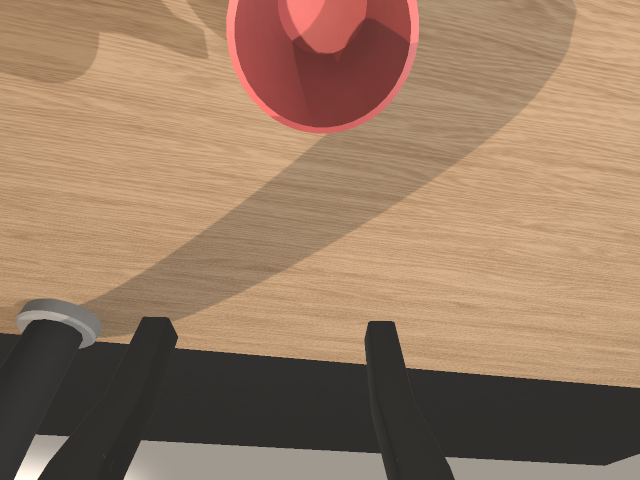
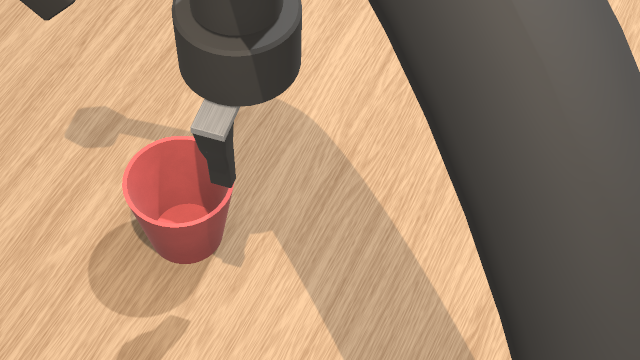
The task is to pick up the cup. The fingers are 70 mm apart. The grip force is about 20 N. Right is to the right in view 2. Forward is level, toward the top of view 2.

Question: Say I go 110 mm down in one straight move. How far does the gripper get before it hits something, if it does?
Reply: All the way
